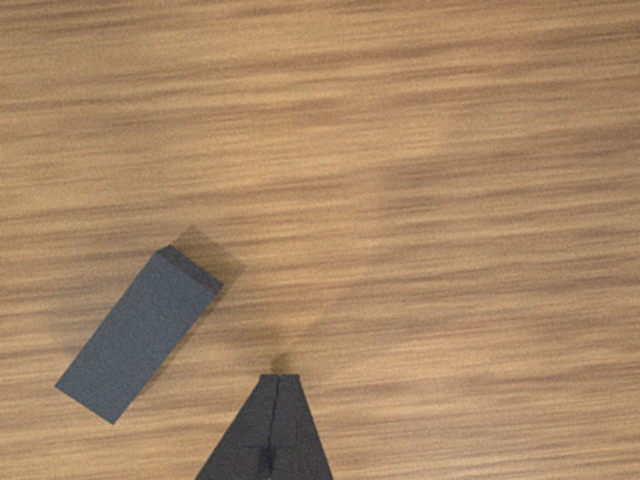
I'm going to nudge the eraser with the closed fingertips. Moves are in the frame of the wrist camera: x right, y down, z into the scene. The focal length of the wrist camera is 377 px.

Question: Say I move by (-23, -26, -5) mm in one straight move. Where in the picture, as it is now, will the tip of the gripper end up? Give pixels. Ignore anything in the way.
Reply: (209, 317)

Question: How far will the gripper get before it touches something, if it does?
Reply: About 29 mm

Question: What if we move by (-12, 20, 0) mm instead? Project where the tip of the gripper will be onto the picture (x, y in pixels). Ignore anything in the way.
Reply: (246, 447)
